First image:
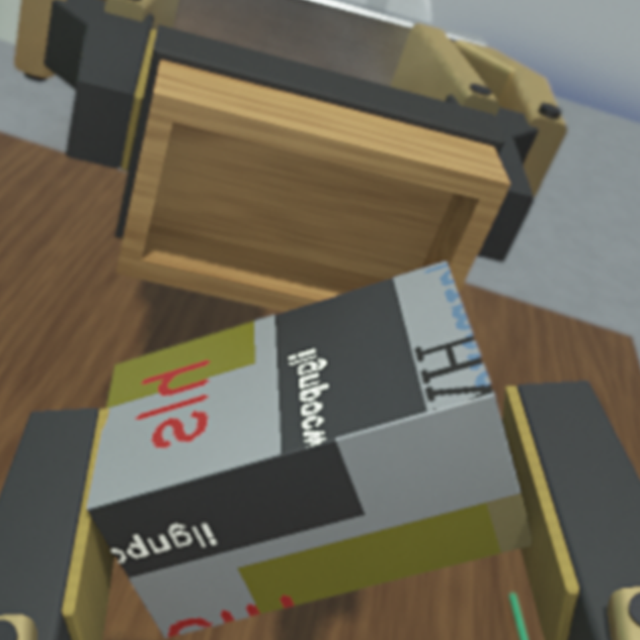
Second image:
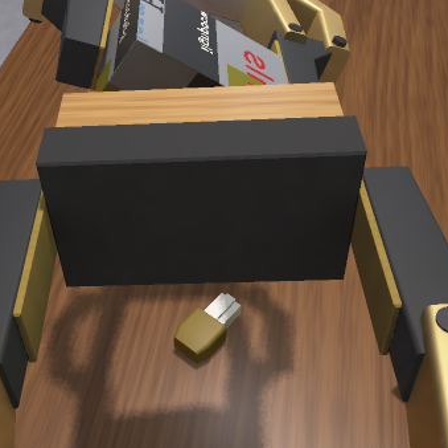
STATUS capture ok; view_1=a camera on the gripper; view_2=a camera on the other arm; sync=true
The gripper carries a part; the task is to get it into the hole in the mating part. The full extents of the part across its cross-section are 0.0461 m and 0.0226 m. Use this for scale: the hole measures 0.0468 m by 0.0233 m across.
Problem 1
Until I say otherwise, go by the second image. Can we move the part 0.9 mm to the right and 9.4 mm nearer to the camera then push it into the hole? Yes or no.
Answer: No. Swing the part's tail end 3 degrees further from the camera, pivoting on its leading end. Turn it 35 degrees clockwise, as seen from its tail end. Then make that move, and guide it straight in.
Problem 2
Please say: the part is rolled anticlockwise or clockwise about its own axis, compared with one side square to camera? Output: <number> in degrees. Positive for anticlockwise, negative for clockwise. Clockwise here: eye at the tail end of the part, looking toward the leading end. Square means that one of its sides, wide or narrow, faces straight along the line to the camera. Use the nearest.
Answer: 34
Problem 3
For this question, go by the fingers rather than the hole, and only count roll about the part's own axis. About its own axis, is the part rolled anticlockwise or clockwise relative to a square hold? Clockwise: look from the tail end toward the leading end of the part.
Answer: Anticlockwise
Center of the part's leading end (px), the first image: (301, 380)
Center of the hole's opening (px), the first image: (306, 230)
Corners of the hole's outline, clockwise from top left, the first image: (172, 121), (479, 199), (423, 324), (141, 260)
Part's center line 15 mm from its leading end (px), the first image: (307, 448)
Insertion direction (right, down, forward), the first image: [0.00, -0.62, 0.79]
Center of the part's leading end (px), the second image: (193, 114)
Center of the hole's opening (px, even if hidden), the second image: (198, 147)
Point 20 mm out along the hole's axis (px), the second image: (197, 94)
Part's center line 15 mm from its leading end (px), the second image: (193, 78)
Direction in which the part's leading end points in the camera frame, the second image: [-0.02, 0.71, -0.71]
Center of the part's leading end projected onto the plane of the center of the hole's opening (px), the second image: (195, 180)
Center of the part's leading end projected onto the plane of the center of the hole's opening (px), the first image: (295, 282)
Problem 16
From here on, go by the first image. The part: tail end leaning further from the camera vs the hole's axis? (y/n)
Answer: No
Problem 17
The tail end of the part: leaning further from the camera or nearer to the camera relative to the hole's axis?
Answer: Nearer
